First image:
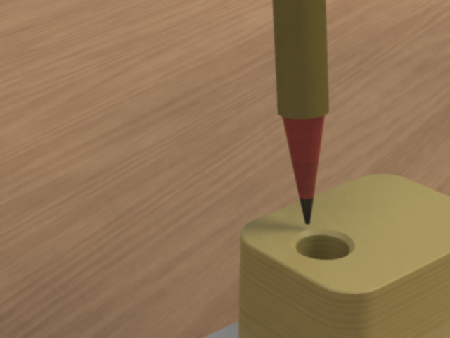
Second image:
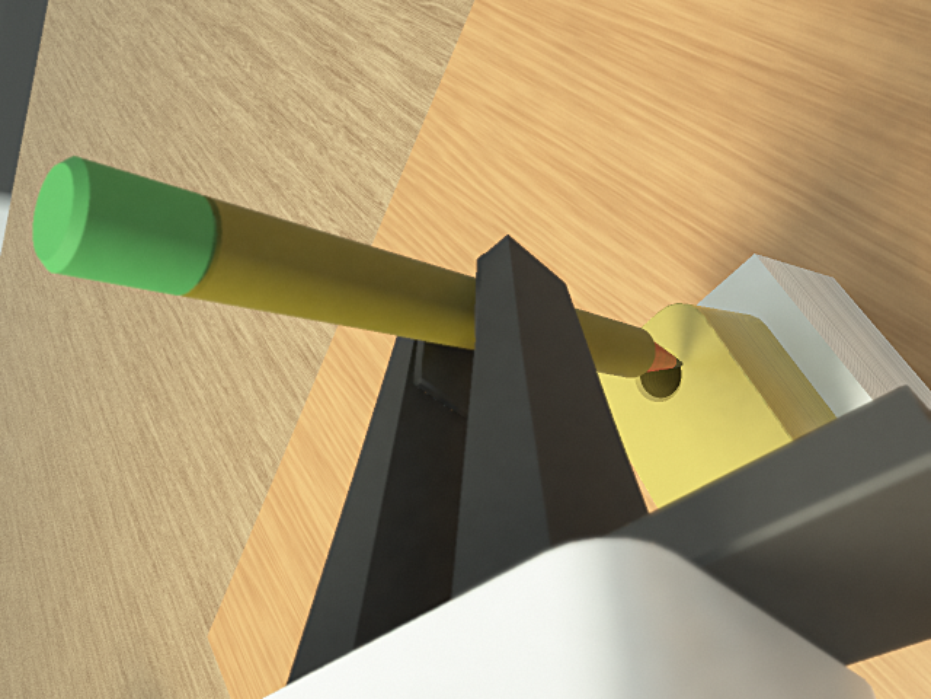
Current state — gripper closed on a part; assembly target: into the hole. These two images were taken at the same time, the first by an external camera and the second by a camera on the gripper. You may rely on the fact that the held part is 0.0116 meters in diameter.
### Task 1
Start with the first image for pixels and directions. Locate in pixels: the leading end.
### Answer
(307, 223)

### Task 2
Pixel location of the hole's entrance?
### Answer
(322, 243)

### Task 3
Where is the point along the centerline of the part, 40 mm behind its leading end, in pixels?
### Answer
(301, 54)

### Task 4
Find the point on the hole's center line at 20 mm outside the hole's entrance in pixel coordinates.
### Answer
(327, 163)

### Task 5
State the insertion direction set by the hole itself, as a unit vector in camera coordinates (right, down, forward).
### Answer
[-0.02, 0.91, 0.42]

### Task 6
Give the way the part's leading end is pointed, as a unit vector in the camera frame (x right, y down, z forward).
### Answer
[0.06, 0.95, 0.32]

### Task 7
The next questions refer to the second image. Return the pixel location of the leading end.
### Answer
(681, 364)

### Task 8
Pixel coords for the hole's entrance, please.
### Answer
(658, 374)

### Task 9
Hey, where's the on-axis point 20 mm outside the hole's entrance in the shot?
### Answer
(612, 372)

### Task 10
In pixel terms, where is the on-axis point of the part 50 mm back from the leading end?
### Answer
(577, 339)

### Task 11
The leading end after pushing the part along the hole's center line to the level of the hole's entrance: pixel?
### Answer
(683, 364)

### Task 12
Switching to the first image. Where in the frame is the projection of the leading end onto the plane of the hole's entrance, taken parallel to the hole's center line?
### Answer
(307, 228)

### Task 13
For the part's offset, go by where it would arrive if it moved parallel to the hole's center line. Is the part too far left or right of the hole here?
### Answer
left

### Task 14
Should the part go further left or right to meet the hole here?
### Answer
right

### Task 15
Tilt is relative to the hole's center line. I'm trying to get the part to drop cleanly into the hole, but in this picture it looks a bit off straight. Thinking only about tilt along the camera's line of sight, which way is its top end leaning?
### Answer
Away from the camera

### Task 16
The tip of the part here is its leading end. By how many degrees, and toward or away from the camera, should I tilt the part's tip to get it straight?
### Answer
6 degrees, away from the camera.

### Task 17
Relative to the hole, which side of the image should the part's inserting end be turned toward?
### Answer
Left

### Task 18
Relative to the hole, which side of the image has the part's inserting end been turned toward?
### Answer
Right

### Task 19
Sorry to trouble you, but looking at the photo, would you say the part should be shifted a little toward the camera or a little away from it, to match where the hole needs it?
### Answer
toward

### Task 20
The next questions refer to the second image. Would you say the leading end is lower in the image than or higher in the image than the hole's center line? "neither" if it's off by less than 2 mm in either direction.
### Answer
Higher

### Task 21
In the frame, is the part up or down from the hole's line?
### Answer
It's up from the line in the frame.
